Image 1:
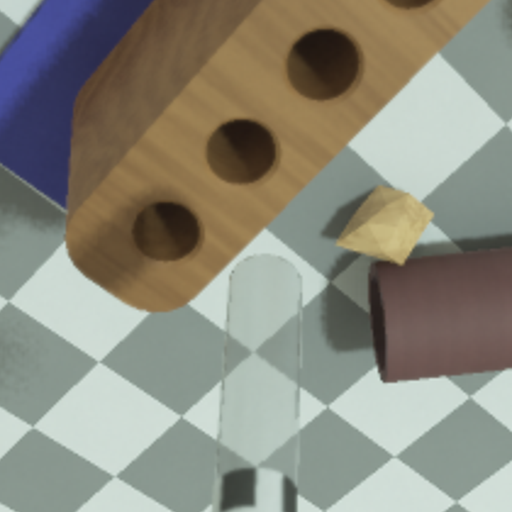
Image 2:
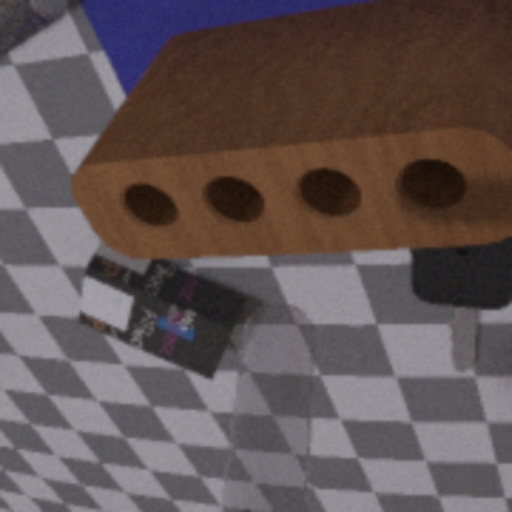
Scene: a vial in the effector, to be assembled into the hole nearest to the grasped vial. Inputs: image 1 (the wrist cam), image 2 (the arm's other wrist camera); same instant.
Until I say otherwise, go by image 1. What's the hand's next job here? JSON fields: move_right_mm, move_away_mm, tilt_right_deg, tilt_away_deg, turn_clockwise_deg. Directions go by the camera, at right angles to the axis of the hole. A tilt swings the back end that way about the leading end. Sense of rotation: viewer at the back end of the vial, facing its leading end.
{"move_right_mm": -0.6, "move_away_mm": -2.7, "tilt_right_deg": 9, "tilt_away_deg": -12, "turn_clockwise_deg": 0}
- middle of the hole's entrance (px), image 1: [241, 154]
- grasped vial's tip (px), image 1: [266, 277]
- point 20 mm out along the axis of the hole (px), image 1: [252, 219]
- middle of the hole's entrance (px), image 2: [329, 195]
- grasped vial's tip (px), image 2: [280, 326]
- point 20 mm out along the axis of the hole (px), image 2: [298, 280]
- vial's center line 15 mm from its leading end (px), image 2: [273, 404]
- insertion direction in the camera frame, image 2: [0.27, -0.58, 0.77]
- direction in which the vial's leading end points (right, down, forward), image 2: [0.05, -0.48, 0.88]
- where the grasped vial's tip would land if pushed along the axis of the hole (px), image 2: [332, 184]
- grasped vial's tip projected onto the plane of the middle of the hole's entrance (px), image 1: [247, 169]

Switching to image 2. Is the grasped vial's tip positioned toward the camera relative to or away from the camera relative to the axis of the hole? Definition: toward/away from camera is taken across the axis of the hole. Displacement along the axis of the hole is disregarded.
toward

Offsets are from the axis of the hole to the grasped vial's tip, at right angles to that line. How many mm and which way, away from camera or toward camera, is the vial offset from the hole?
2.7 mm toward the camera.
